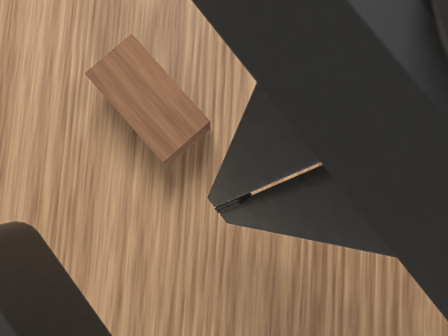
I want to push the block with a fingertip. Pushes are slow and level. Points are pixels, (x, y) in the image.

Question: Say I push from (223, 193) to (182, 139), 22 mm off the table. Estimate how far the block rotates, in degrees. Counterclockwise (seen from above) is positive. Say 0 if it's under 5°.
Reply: 0
